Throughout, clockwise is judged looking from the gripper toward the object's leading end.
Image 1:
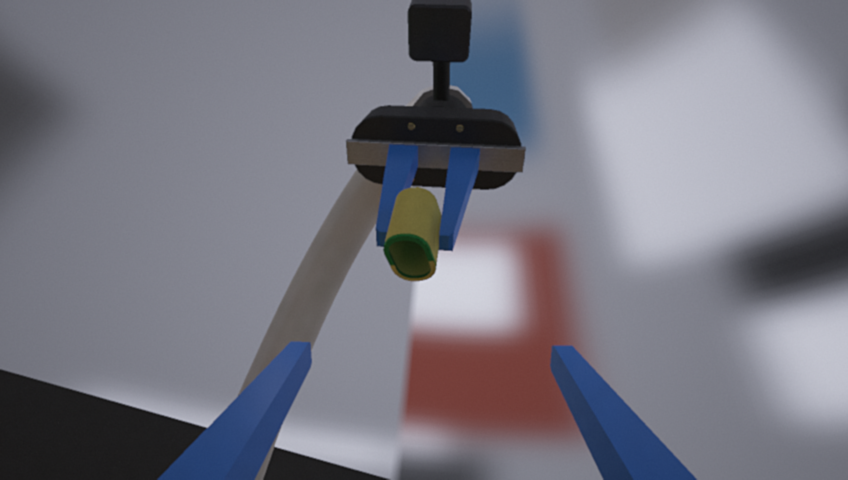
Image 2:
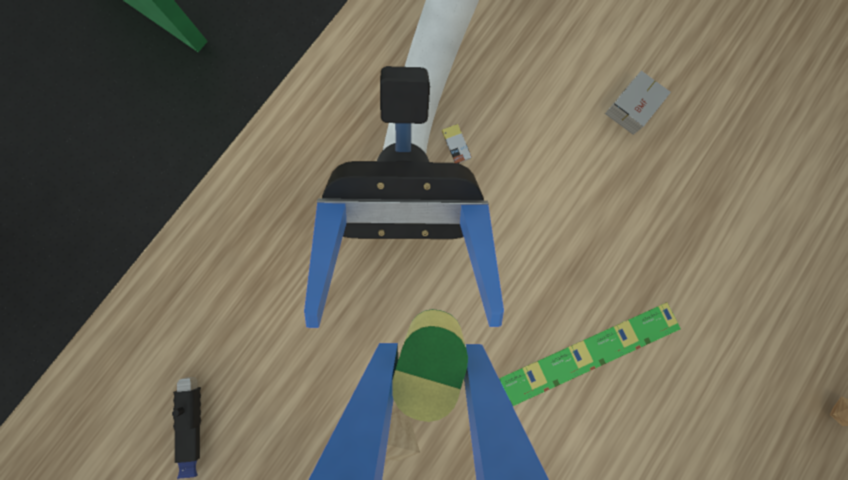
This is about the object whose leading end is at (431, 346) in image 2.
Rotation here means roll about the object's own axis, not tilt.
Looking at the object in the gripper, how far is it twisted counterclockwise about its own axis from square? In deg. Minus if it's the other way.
-15
